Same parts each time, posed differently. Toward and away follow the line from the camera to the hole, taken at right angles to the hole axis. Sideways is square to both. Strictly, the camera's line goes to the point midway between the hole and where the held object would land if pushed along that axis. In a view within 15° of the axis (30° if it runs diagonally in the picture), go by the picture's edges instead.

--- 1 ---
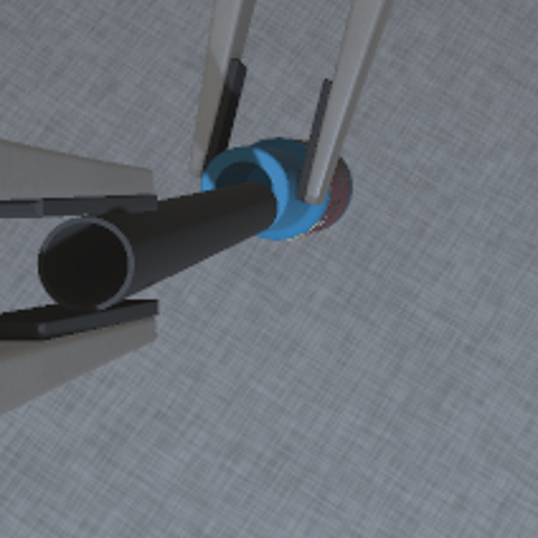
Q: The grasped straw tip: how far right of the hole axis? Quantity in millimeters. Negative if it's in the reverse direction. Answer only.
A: 2

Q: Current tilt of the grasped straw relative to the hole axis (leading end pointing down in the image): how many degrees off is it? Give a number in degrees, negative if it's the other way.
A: -1
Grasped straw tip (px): (252, 207)
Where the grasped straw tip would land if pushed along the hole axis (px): (253, 207)
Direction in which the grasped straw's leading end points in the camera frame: [-0.03, -0.01, 1.00]

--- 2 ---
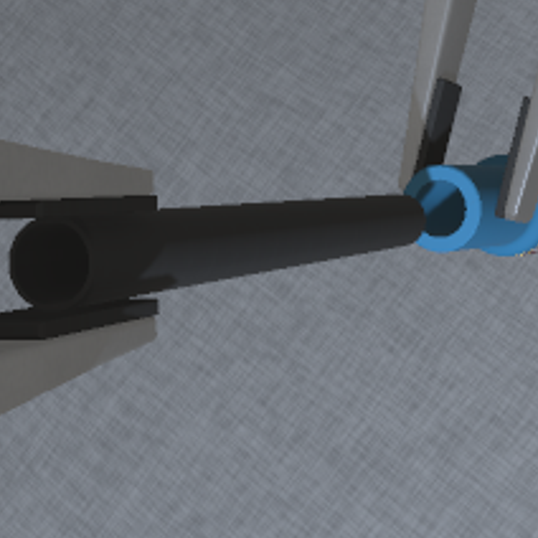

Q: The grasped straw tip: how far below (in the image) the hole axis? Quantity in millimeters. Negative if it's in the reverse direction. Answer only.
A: 2

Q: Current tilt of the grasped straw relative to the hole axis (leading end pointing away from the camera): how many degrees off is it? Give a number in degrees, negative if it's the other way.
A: 8
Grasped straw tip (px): (400, 220)
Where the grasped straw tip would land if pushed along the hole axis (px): (425, 218)
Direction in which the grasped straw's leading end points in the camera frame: [0.23, 0.01, 0.97]

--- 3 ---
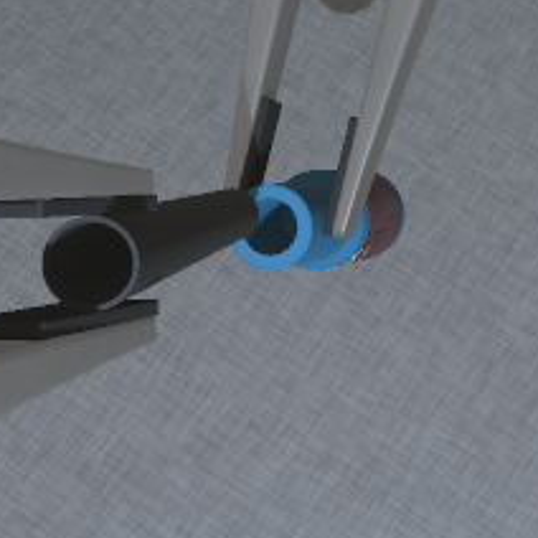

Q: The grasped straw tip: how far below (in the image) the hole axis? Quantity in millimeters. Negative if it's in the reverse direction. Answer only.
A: -3

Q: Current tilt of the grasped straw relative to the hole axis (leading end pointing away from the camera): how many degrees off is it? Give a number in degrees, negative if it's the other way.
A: 12
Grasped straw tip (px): (232, 214)
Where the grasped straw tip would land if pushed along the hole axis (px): (250, 212)
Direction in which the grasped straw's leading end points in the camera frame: [-0.06, 0.00, 1.00]

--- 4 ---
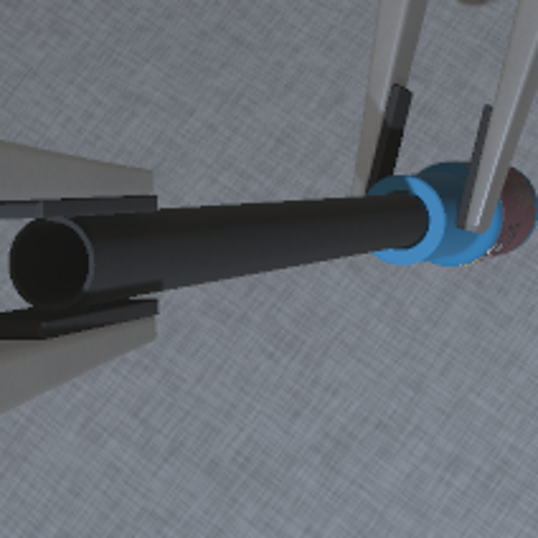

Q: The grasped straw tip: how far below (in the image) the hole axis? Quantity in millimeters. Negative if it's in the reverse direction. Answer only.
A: 0

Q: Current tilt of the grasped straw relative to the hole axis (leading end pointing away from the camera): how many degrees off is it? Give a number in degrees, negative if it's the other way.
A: 0
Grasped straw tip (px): (400, 220)
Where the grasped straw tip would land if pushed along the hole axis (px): (400, 220)
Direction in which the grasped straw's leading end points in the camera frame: [0.23, 0.01, 0.97]

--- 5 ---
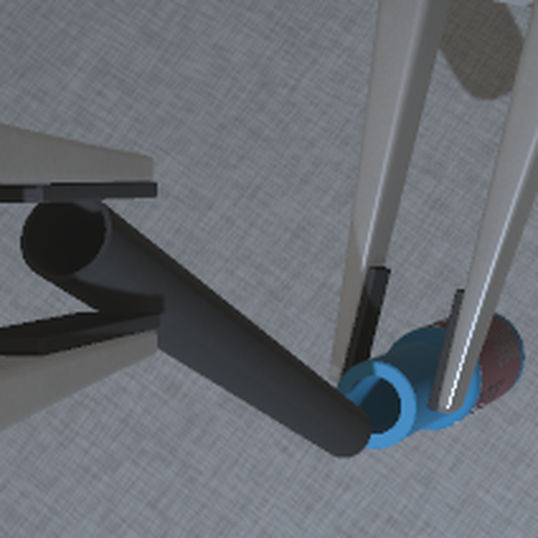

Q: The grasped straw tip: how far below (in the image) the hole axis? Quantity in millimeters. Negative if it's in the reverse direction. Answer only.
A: 2

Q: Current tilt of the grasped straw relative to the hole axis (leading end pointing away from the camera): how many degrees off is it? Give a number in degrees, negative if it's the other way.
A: 15
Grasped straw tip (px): (345, 431)
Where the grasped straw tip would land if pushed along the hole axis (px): (373, 417)
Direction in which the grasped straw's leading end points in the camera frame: [0.14, 0.35, 0.93]

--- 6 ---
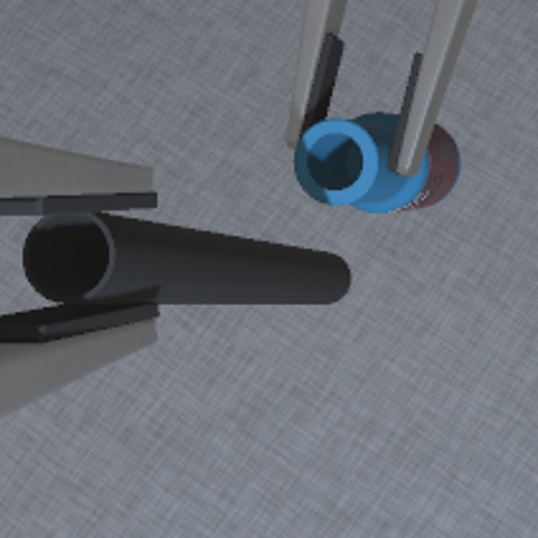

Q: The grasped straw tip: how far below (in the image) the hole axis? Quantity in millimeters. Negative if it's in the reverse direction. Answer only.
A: 23

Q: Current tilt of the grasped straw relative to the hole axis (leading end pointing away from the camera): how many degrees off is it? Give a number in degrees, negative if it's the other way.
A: 4
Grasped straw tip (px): (325, 278)
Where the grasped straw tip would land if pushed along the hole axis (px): (337, 274)
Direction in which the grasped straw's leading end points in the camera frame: [0.10, 0.11, 0.99]
